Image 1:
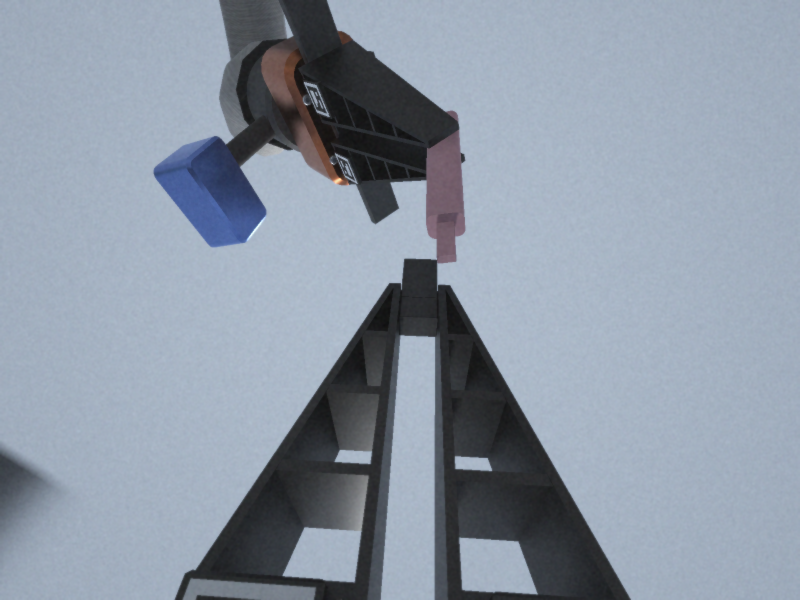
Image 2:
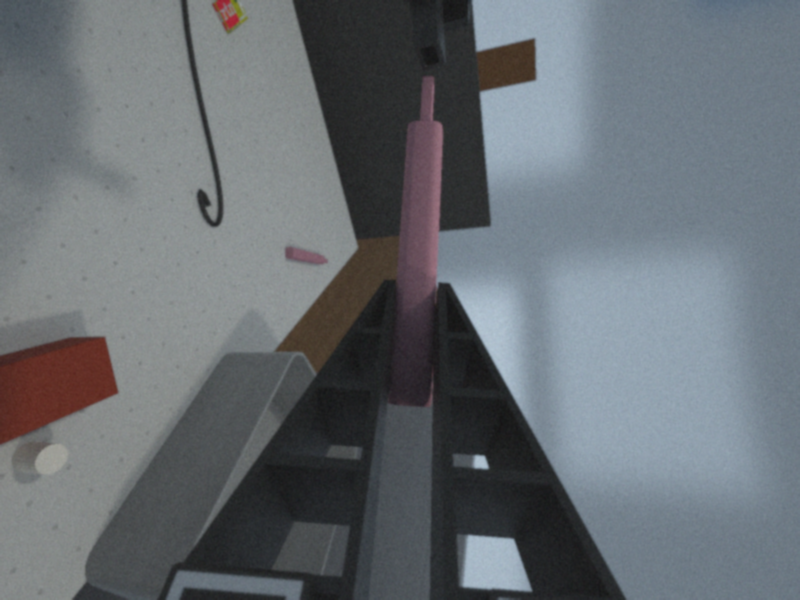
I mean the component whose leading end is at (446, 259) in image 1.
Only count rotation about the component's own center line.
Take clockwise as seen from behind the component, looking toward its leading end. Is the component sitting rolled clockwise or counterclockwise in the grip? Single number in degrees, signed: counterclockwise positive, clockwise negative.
5

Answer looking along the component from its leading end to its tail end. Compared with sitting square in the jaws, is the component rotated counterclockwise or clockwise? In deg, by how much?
Clockwise, 5 deg

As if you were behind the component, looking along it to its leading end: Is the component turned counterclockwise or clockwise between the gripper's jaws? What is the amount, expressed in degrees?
Counterclockwise, 5 deg
